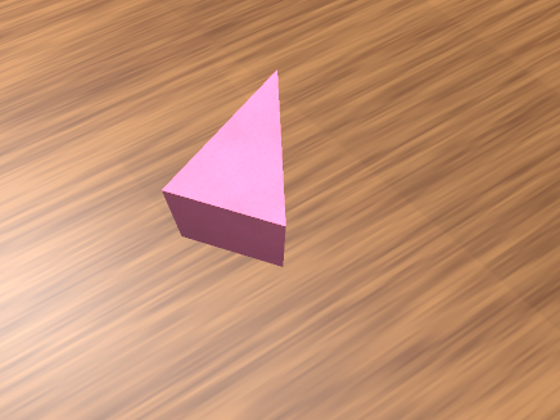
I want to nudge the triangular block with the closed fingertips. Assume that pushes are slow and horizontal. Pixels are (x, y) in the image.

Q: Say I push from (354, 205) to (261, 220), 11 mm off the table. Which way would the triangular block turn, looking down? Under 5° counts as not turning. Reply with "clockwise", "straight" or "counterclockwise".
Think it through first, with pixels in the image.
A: In the image, it goes mostly left.
The center of mass is at (245, 184). Projected to the push's height, it's at (246, 195).
The push's line passes below the center of mass.
Pushing left, below the center of mass, turns it clockwise.
Answer: clockwise
